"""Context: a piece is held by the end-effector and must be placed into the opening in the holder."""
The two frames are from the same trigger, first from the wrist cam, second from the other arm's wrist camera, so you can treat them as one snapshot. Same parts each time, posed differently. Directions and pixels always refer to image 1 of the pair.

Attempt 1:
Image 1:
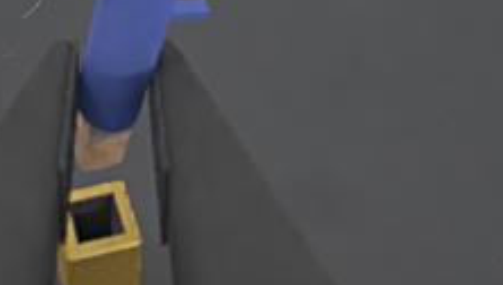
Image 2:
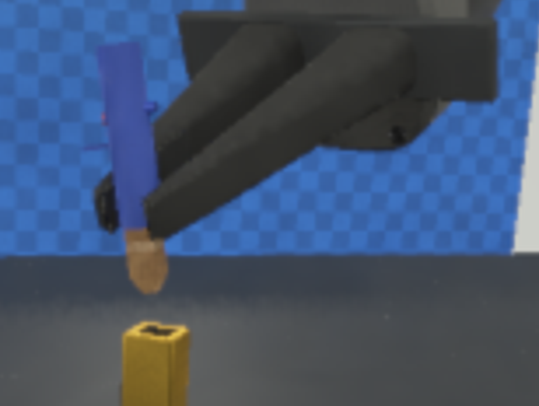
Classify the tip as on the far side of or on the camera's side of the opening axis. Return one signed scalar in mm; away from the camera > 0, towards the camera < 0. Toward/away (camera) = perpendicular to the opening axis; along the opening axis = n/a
4
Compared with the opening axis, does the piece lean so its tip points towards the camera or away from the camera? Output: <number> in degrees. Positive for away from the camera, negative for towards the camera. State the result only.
-2

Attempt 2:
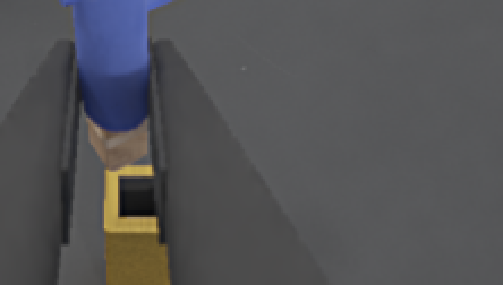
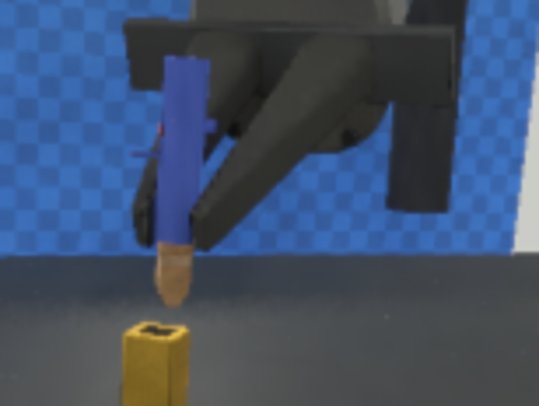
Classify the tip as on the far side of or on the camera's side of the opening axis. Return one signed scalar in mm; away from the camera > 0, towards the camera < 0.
2
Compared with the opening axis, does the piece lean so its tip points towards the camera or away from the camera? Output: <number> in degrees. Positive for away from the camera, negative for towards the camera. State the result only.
0

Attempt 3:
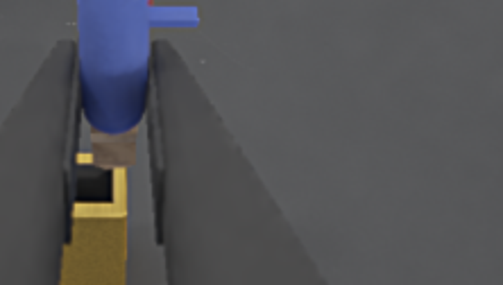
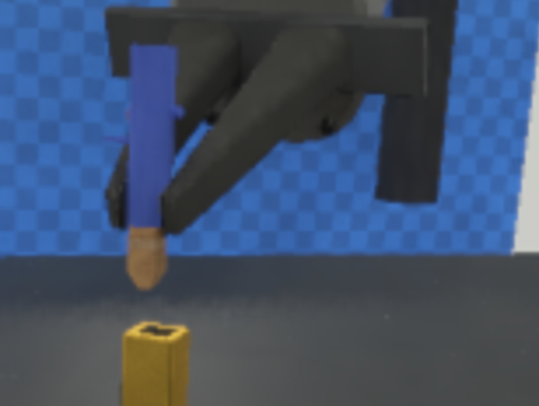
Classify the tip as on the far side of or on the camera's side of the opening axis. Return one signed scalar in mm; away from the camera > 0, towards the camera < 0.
-2
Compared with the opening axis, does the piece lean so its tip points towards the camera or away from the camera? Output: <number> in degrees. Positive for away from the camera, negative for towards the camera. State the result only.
0

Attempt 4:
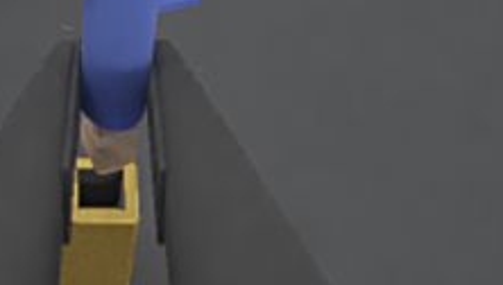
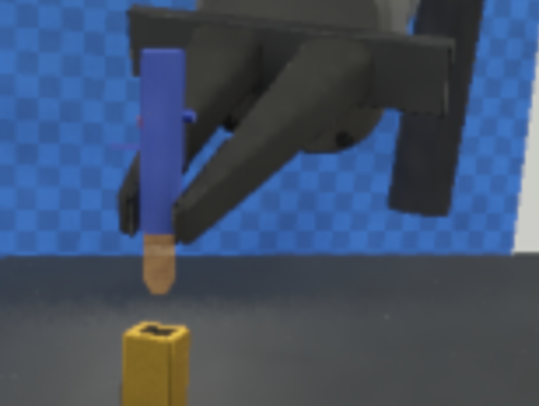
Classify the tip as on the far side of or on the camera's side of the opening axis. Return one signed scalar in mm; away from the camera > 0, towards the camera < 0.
-1
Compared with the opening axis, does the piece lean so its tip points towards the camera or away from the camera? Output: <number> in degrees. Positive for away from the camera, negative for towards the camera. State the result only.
-3

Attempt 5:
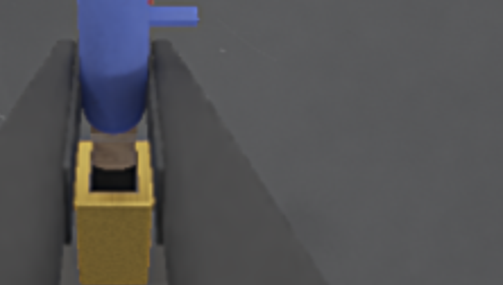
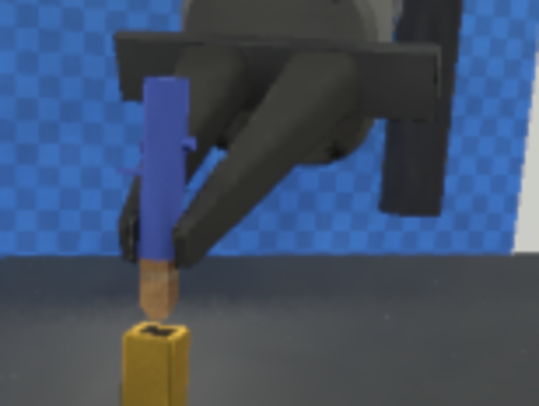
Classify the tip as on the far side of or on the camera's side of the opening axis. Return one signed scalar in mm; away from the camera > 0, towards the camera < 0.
0
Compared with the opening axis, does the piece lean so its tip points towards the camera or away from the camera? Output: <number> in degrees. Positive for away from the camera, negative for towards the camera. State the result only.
0
